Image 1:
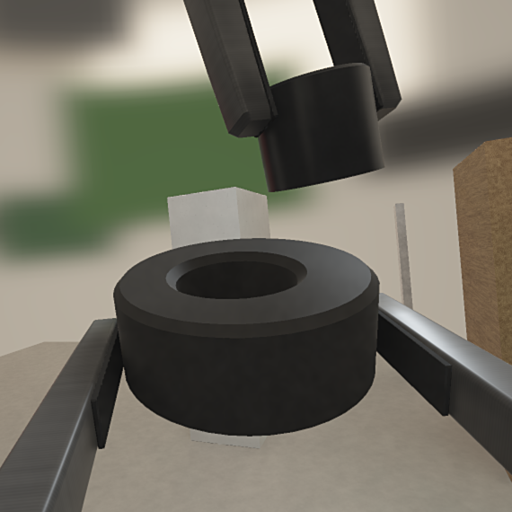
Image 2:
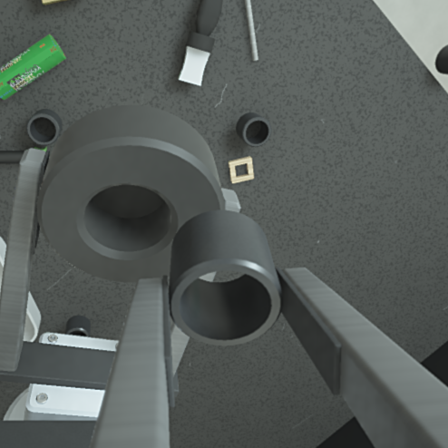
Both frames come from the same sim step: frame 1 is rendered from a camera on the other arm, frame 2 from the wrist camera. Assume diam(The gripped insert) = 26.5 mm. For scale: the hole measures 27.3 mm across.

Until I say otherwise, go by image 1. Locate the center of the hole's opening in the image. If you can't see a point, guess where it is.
(235, 271)

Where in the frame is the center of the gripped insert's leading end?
(323, 179)

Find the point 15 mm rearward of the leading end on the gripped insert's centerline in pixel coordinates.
(312, 115)

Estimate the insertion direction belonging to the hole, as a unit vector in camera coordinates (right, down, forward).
[0.09, 0.95, 0.29]

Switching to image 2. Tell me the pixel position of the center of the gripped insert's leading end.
(219, 252)

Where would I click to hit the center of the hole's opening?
(127, 224)

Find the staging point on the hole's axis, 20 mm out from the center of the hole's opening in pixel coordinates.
(126, 272)

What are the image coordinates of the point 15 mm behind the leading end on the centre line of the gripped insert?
(223, 287)

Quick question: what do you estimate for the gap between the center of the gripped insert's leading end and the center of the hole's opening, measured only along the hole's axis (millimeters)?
17.2

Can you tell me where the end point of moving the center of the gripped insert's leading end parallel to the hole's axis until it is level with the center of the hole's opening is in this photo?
(211, 212)

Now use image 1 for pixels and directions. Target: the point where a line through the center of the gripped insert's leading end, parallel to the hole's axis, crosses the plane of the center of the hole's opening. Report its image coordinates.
(323, 249)

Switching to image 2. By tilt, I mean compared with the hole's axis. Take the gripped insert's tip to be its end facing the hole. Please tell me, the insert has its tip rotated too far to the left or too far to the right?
Too far to the right.

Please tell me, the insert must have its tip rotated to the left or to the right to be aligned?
To the left.

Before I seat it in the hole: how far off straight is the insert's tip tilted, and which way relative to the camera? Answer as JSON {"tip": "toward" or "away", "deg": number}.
{"tip": "away", "deg": 10}

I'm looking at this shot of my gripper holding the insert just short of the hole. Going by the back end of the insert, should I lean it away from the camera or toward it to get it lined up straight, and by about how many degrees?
Away from the camera, 10°
